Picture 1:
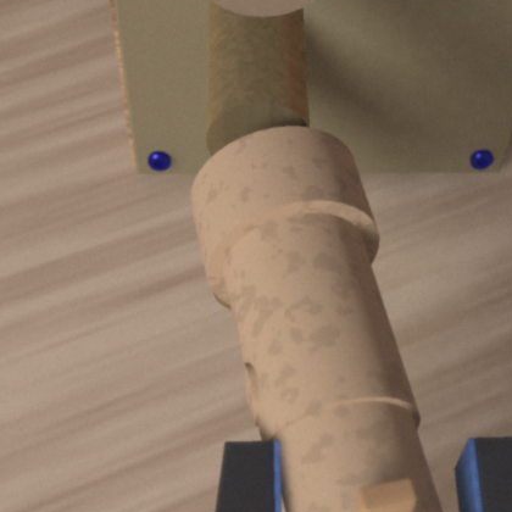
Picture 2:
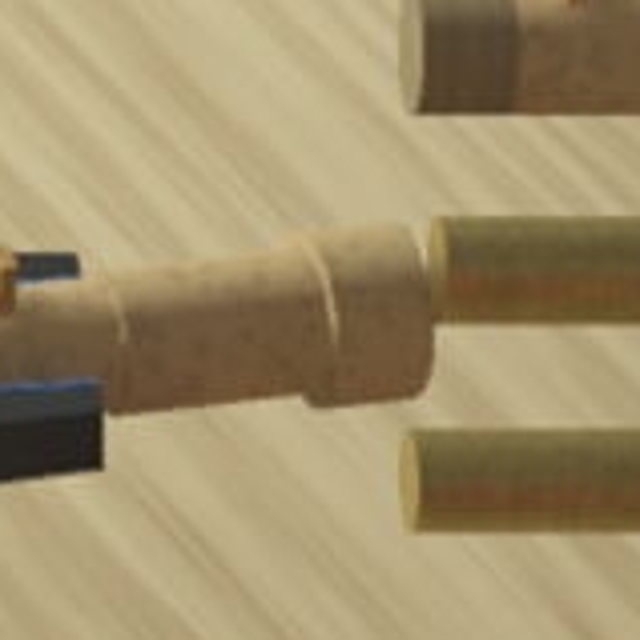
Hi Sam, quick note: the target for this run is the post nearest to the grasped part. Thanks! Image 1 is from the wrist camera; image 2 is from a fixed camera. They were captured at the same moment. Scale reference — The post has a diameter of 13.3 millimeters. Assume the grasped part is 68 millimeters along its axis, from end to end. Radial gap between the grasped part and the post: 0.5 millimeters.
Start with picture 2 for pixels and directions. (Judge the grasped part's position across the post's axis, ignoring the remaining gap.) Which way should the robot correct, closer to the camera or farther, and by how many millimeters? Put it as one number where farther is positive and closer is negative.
-1.2 mm
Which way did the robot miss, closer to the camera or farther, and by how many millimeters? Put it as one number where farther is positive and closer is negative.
+1.2 mm
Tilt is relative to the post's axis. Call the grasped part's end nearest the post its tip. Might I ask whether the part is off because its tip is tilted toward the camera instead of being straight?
No
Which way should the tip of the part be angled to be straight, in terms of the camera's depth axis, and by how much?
Toward the camera, 8.7°
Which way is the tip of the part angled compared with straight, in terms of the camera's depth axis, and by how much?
Away from the camera, 8.7°
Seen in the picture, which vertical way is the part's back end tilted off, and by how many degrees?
Down, 6.2°
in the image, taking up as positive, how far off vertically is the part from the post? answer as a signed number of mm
-4.7 mm
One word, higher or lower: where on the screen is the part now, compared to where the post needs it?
lower
